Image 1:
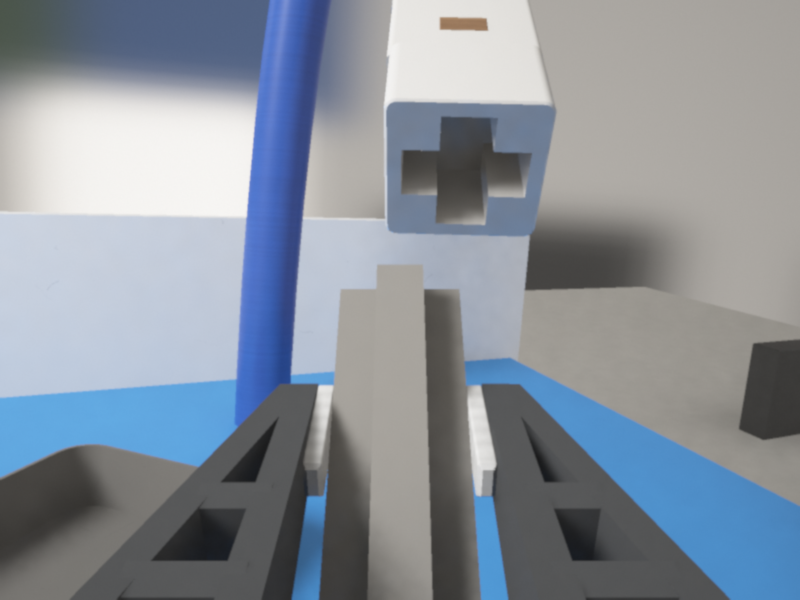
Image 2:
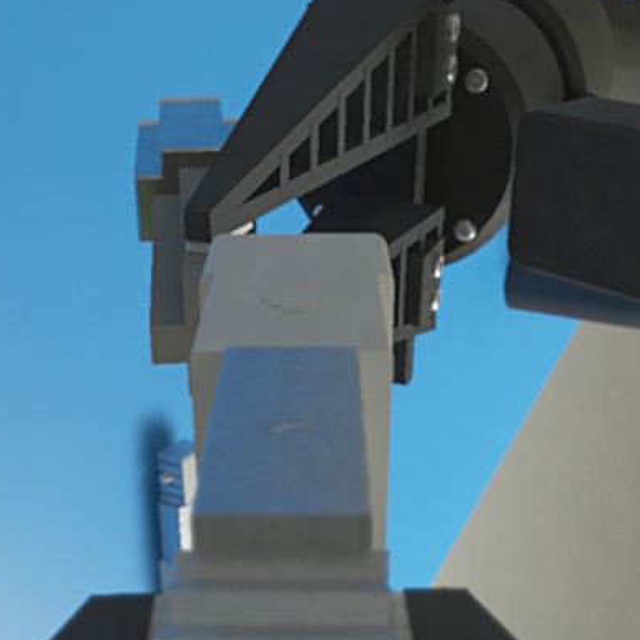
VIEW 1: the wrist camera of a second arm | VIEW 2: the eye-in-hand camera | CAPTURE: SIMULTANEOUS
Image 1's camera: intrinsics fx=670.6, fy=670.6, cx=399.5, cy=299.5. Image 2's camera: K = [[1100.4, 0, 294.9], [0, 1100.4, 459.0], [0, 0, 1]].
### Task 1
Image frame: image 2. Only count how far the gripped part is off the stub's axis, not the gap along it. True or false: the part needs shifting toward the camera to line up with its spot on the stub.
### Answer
False
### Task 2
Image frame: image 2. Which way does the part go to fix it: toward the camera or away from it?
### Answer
Away from the camera, 7.2 mm.
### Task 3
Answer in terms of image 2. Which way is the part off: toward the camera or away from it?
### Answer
Toward the camera, 7.2 mm.
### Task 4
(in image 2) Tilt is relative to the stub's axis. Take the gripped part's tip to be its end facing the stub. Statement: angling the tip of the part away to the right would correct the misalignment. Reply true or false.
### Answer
false
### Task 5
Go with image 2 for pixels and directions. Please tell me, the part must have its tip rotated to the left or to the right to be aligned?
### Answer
To the left.
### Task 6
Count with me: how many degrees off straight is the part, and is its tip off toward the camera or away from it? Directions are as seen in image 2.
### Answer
3.0 degrees, away from the camera.
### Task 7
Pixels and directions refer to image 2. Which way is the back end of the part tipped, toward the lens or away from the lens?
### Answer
Toward the lens
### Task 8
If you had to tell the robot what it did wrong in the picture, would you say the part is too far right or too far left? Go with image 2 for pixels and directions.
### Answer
I'd say it's too far right.
